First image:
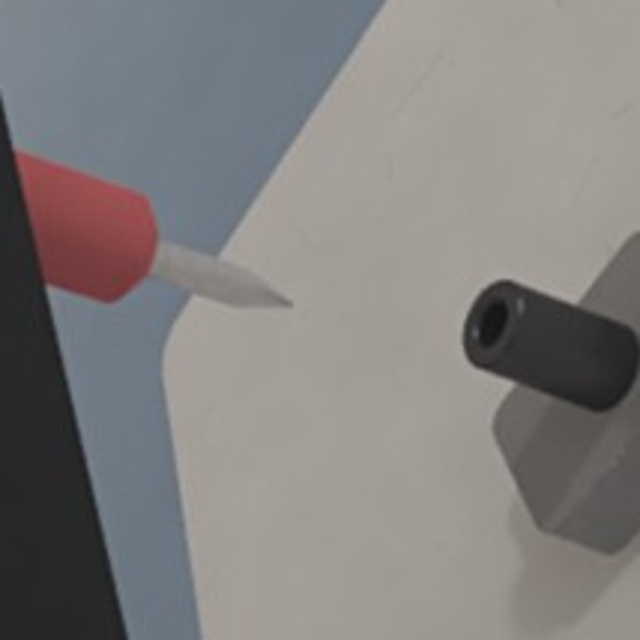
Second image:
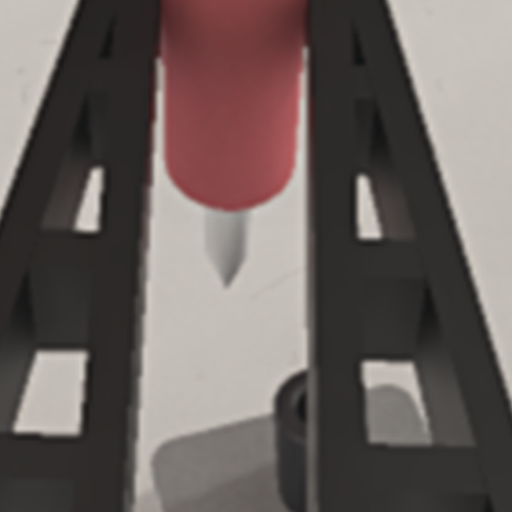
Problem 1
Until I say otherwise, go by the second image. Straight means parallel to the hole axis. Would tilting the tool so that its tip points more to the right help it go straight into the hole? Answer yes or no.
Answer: yes
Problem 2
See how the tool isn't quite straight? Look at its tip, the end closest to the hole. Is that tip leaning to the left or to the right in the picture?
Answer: Left
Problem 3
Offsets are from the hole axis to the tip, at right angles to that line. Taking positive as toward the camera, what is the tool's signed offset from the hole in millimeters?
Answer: -1.5 mm
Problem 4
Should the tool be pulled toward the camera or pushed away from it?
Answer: pulled
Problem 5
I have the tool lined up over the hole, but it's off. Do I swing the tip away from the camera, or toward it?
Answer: Toward the camera.
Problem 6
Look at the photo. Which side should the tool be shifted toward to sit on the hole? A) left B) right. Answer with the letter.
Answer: B
